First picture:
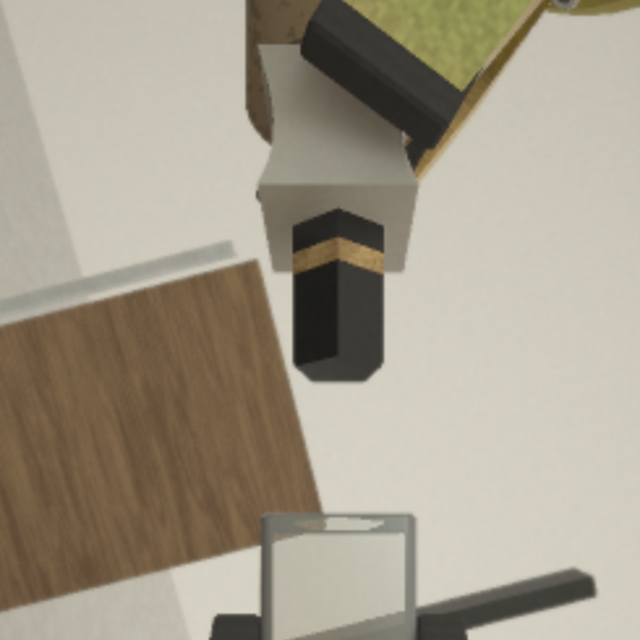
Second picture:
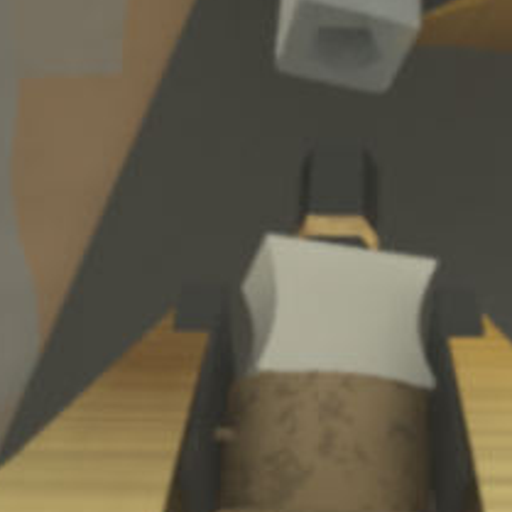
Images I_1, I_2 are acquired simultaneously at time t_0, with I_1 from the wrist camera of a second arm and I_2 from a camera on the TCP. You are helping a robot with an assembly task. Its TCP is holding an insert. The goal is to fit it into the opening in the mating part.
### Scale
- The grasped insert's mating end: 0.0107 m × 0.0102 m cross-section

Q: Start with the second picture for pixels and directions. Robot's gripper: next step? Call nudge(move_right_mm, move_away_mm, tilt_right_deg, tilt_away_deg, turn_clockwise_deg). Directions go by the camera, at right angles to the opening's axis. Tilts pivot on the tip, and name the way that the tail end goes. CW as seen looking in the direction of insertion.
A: nudge(0.0, -0.1, 0, 0, 0)
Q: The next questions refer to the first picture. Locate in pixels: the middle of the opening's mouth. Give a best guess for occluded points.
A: [338, 524]
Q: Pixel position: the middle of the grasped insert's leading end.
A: [338, 371]
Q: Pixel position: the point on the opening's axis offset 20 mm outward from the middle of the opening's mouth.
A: [338, 357]
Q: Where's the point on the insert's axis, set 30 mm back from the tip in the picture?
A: [338, 127]
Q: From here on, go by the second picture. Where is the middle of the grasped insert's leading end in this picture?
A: [339, 159]
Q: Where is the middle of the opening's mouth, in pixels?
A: [344, 50]
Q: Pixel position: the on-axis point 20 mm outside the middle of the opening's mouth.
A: [339, 170]
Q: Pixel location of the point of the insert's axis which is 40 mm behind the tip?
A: [326, 459]
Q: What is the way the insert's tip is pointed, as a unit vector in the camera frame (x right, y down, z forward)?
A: [0.02, -0.92, 0.38]
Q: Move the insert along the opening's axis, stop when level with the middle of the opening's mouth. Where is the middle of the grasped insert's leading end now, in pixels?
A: [344, 50]
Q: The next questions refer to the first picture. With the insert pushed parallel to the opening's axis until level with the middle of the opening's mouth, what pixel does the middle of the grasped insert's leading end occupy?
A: [338, 524]
